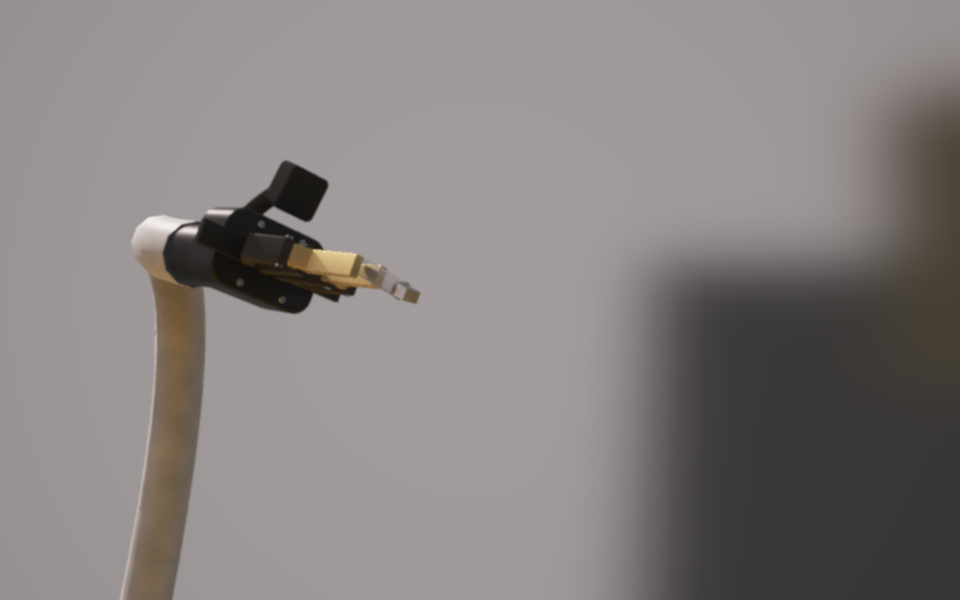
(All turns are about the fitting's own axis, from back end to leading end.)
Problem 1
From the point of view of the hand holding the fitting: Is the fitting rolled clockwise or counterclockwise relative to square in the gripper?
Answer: Clockwise

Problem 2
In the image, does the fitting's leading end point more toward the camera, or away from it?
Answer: Toward

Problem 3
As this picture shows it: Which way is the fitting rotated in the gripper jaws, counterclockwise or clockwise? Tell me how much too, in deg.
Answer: 7° counterclockwise

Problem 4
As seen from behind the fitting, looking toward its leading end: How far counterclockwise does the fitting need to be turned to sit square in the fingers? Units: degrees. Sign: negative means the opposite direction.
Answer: +7

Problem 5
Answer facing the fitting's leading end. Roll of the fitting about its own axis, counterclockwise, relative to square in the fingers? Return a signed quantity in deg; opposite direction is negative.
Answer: +7
